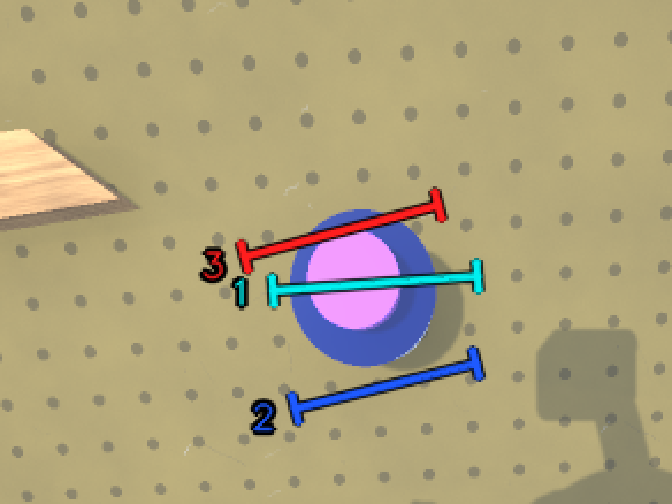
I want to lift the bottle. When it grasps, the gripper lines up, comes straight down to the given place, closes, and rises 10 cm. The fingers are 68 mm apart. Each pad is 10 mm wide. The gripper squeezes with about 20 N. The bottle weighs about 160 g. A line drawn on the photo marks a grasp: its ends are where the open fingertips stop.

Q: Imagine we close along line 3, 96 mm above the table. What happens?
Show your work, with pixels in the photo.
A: Open fingertips: (244, 256) and (438, 205)
Way in: clear.
The fingers overlap it by 10 mm from their tips.
They meet a corner or a slope.
That's too steep for friction to hold.
Answer: It slips out of the fingers as they lift.
